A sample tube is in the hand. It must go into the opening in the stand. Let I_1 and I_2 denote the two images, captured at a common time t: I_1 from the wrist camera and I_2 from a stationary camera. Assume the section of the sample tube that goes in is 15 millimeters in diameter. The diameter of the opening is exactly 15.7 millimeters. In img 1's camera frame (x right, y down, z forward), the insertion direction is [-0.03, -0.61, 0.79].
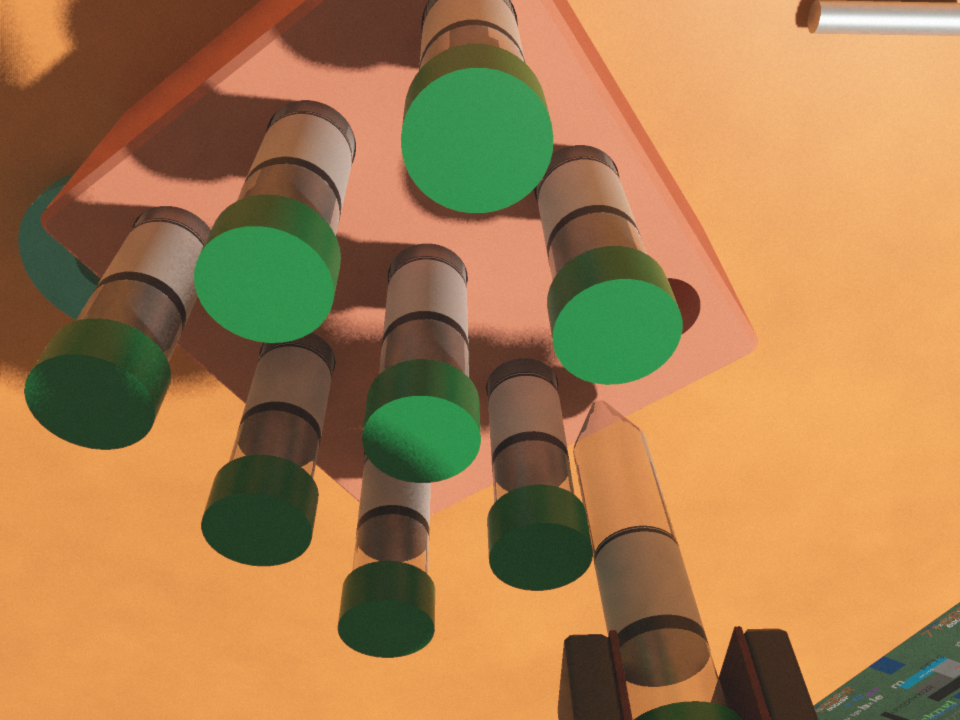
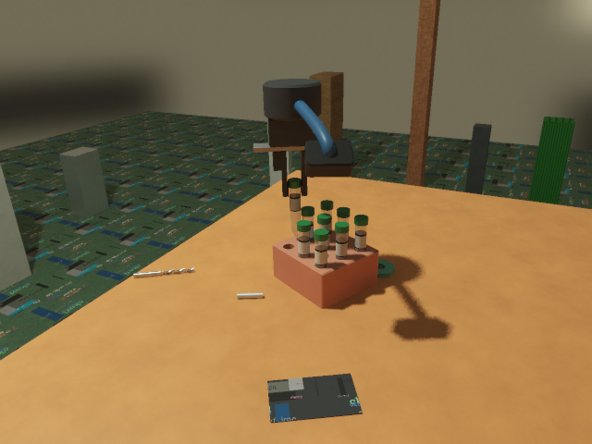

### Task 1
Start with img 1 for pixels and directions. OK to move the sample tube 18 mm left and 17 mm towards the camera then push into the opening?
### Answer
Not yet. That move goes the wrong way. Shift the sample tube 18 mm right and 17 mm towards the camera. Then slide it straight in.
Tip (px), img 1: (599, 407)
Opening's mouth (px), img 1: (662, 310)
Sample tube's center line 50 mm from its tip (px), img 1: (645, 594)
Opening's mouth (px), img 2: (288, 246)
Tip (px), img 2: (296, 236)
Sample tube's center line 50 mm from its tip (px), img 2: (295, 203)
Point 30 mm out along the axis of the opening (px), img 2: (288, 226)
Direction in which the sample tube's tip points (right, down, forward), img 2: [0.03, 0.90, 0.43]
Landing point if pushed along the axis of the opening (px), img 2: (296, 239)
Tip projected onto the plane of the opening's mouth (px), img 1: (597, 395)
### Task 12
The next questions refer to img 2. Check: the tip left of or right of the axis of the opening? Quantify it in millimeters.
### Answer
Right, 11 mm
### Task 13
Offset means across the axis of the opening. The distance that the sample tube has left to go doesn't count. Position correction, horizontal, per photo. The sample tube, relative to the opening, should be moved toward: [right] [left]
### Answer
Left
